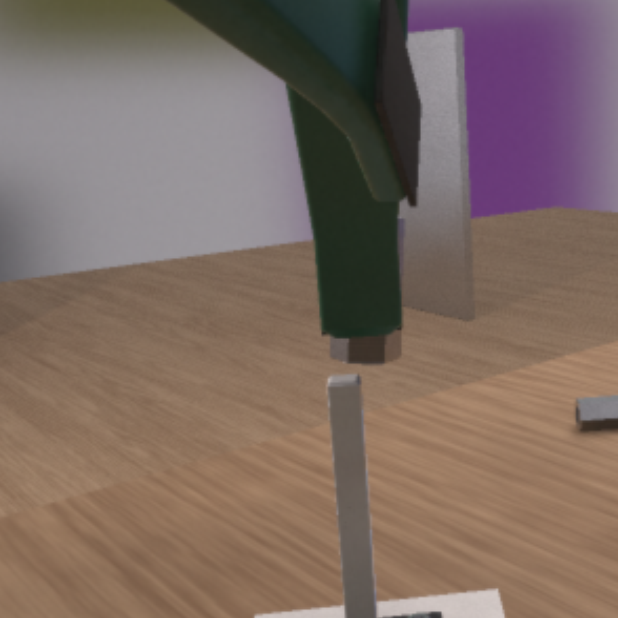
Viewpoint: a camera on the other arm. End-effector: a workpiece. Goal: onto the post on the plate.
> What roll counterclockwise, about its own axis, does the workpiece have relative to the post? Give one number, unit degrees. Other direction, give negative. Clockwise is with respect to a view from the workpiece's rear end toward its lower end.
+2

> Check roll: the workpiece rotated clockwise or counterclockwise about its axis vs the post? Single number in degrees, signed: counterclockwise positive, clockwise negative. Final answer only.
+2

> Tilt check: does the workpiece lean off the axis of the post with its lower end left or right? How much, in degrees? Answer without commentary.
5 degrees left
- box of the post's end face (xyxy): [329, 373, 357, 383]
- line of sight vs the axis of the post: 74 degrees
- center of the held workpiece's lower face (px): (365, 358)
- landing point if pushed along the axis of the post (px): (366, 376)
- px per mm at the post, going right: 5.2
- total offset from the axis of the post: 4.4 mm
